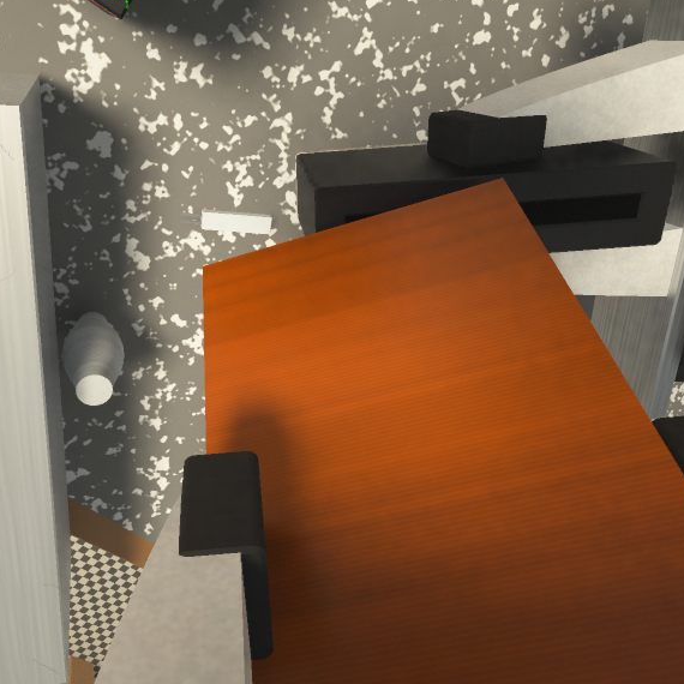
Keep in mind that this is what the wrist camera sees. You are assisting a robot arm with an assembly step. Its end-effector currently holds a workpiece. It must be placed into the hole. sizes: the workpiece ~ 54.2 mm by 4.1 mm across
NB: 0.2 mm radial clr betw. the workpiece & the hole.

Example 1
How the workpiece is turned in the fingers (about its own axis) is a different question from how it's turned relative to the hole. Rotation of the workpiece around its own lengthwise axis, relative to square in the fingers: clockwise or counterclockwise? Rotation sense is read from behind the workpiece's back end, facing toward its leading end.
counterclockwise
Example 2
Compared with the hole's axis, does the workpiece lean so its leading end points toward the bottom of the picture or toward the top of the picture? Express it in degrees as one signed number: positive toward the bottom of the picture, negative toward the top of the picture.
-20
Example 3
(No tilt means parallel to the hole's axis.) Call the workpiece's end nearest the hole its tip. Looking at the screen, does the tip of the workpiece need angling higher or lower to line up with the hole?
Lower
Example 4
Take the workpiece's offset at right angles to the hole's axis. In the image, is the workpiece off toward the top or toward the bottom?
Bottom
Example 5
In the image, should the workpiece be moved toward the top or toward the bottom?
Top
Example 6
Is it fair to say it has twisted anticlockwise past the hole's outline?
Yes
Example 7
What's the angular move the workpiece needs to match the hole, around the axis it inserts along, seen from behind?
15 degrees clockwise
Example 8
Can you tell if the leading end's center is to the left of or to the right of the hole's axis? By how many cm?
left, 2.7 cm
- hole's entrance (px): (493, 217)
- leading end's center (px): (348, 232)
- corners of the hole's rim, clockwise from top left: (346, 216), (643, 194), (638, 218), (346, 240)
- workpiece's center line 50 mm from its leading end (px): (416, 473)
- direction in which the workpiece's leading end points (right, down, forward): [-0.07, -0.72, 0.69]
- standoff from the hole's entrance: 0.3 cm
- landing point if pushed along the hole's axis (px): (345, 227)
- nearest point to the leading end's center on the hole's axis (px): (500, 222)
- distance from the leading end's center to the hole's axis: 2.7 cm
